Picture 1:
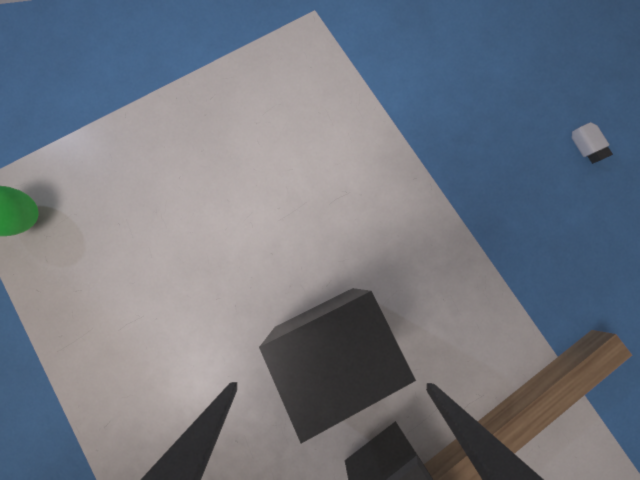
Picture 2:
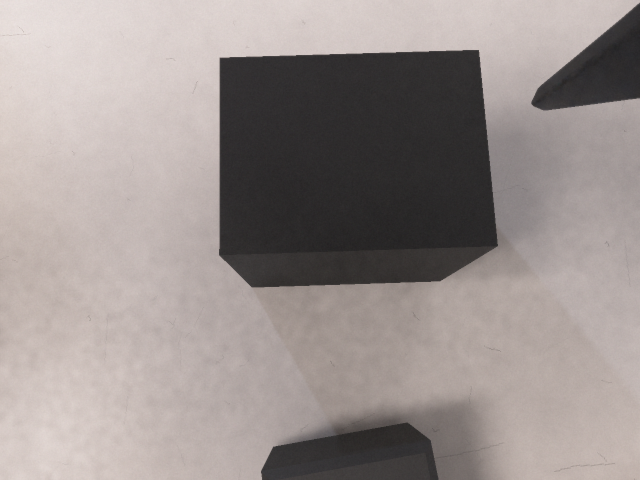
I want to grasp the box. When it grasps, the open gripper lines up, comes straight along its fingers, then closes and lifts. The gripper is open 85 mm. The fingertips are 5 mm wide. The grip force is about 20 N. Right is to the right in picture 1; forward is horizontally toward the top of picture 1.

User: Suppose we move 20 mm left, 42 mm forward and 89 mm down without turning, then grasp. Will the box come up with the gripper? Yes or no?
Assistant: No
